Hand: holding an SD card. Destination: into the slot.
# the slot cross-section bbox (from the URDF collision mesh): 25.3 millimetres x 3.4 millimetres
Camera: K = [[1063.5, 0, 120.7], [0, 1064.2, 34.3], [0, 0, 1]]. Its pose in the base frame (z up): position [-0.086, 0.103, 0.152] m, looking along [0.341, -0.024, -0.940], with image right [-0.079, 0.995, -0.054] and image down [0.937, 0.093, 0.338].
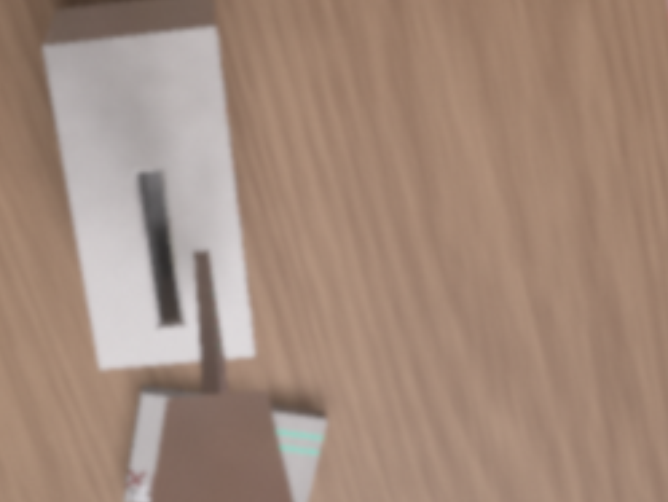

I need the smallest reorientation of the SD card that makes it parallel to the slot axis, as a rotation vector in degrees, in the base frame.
[4, -16, 0]
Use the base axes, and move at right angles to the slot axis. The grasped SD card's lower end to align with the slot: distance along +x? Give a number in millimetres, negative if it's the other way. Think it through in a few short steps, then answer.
Move right ≈ -7.1 mm, along [-0.10, 0.99, 0.00]
Move to the far side ≈ -3.7 mm, along [0.99, 0.10, 0.00]
x: -7.1 × -0.1 + -3.7 × 0.99 = -3.0 mm
Answer: -3.0
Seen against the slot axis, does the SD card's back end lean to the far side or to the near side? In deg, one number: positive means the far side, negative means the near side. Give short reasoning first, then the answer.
Leading end at [210, 308]
10 mm back along its center line: [214, 369]
If it were straight, that would be at [212, 352]
The difference has a component of 18.5 px to the far side
At about 6.4 px/mm, that's 18.5 / 6.4 = 2.9 mm
Its back end leans asin(2.9 / 10) = 17° that way, so its leading end points to the near side
Answer: 17
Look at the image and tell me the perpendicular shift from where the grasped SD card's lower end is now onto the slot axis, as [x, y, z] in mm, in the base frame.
[-2.9, -7.5, 0.0]
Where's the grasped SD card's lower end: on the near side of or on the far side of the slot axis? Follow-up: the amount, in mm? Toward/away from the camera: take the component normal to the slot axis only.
Far side, 3.7 mm
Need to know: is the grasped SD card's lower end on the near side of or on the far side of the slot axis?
Far side
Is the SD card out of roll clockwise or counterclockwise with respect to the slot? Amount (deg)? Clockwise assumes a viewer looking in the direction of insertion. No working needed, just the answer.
0°
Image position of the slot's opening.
[159, 250]
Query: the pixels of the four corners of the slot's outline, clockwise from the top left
[136, 174], [160, 172], [182, 322], [159, 324]
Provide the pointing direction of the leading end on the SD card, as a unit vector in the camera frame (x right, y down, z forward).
[0.01, -0.60, 0.80]
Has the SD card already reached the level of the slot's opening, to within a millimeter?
No
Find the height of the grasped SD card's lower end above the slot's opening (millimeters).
8.9 mm
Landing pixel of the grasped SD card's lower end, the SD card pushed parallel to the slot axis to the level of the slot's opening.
[208, 272]
